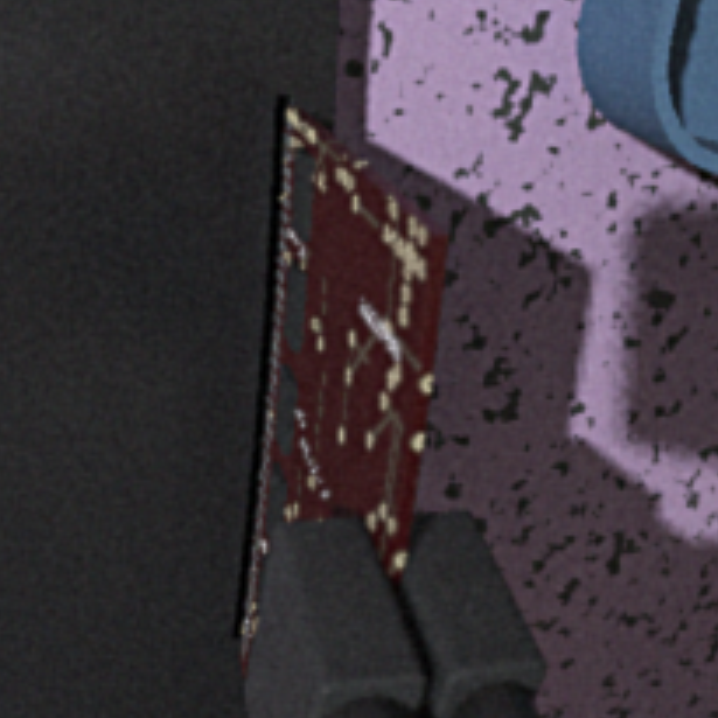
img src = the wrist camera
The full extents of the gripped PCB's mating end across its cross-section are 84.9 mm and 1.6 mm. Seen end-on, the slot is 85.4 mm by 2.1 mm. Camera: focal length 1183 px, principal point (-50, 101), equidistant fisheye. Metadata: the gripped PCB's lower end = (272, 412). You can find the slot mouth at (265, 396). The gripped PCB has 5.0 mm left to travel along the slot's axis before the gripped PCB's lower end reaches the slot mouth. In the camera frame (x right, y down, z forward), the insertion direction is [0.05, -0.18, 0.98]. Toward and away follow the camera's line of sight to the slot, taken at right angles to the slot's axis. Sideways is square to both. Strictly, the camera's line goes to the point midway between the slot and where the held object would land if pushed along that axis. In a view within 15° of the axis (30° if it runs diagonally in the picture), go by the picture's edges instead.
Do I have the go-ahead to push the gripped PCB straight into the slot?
Yes. It's lined up and straight, so slide it straight in.
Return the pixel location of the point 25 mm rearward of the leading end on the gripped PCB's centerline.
(312, 501)
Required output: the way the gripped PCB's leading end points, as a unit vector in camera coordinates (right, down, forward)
[0.06, -0.18, 0.98]
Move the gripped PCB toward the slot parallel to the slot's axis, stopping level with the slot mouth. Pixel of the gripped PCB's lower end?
(265, 397)
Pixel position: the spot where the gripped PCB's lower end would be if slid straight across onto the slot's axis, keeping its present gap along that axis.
(272, 411)
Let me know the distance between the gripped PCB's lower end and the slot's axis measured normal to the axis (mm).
0.1 mm
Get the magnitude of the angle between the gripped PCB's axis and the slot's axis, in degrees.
0°
